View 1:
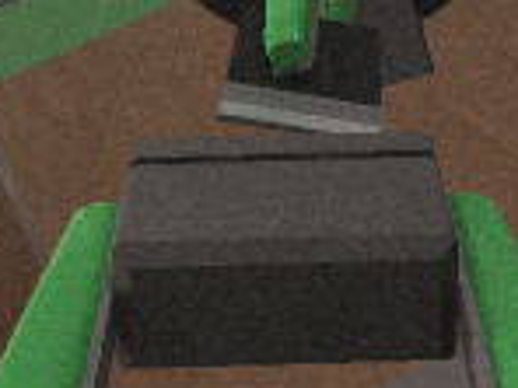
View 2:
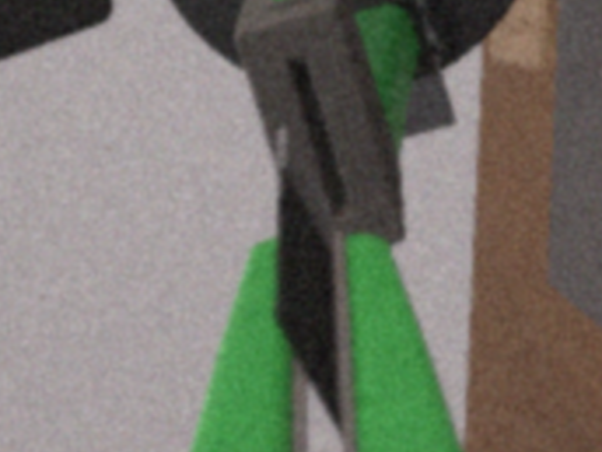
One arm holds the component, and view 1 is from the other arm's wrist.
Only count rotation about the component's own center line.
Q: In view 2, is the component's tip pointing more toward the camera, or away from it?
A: away
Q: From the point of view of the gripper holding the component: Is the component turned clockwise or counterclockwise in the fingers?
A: counterclockwise
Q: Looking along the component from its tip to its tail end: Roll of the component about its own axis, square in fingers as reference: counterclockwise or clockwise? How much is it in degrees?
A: clockwise, 26°
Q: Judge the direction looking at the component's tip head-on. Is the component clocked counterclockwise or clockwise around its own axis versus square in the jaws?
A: clockwise
